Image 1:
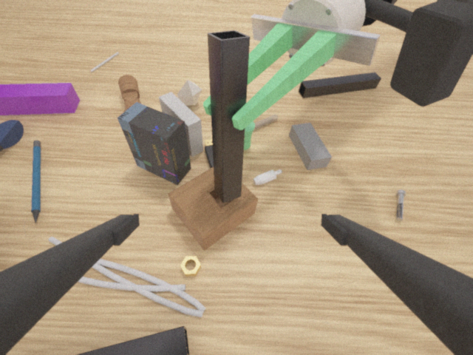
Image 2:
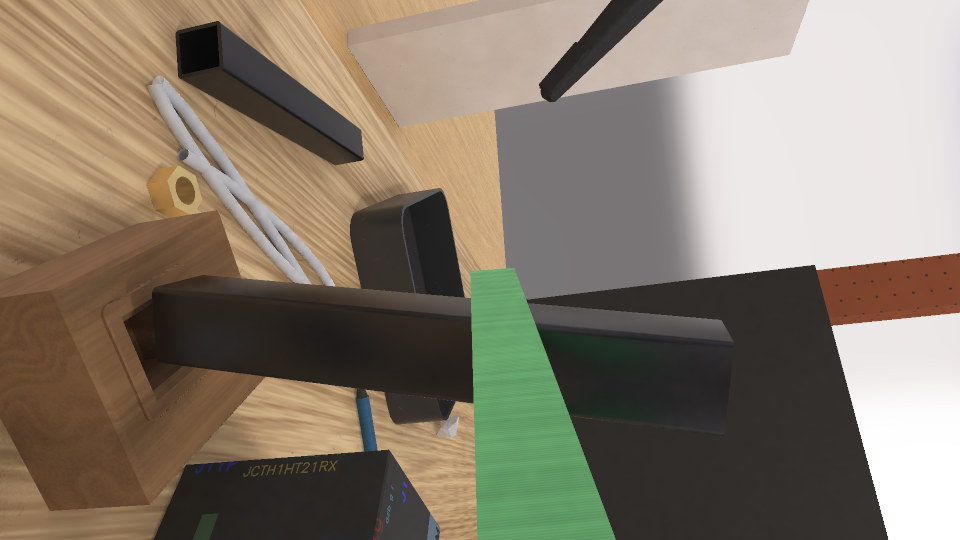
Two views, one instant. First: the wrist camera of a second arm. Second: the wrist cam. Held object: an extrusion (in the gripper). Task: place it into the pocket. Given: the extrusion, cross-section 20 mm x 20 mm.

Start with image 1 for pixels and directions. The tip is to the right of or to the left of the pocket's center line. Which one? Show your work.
Tip at (227, 193), pocket at (223, 193)
Gap along the axis ≈ 7.0 mm
Pushed straight in, it lands at (227, 196)
Its miss has a component of 4.3 px right
Scale that way ≈ 1.01 px/mm
Offset = 4.3 / 1.01 = 4.3 mm
=> right

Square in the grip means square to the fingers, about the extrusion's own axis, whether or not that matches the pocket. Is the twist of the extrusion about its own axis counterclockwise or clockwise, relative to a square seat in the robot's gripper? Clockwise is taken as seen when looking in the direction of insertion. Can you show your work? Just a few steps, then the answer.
Across its tip, its midline runs from (218, 196) to (236, 189)
Square in the fingers, that would run from (220, 198) to (234, 187)
So it's rolled about 20° clockwise
=> clockwise

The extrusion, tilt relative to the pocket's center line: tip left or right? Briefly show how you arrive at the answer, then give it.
Tip at (227, 193)
50 mm back along its center line: (227, 150)
If it were straight, that would be at (229, 159)
The difference has a component of 1.9 px left
At about 1.22 px/mm, that's 1.9 / 1.22 = 1.6 mm
Its tail end leans asin(1.6 / 50) = 2° that way, so its tip points right
=> right

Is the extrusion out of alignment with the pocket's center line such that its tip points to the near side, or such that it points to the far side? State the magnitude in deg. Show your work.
If it were straight, the extrusion would be seen about 33° from end-on
It's seen about 45° from end-on
Its tail end leans 45 - 33 = 12° to the far side, so its tip points to the near side
=> 12 deg to the near side

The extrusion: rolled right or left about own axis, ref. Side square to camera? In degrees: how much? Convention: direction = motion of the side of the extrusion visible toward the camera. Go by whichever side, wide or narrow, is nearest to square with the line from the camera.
28 deg right

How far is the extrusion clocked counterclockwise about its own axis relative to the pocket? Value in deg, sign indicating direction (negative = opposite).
-11

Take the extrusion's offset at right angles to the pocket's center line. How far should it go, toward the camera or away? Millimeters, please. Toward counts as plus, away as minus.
-4.1 mm

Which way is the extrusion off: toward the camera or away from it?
Toward the camera, 4.1 mm.
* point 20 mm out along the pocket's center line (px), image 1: (223, 181)
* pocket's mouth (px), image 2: (169, 338)
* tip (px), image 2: (182, 317)
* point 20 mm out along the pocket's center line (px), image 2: (234, 330)
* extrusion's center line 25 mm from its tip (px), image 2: (265, 325)
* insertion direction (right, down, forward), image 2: [-0.97, 0.13, 0.20]
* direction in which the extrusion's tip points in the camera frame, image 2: [-0.97, -0.07, 0.24]
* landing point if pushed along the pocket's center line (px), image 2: (160, 320)
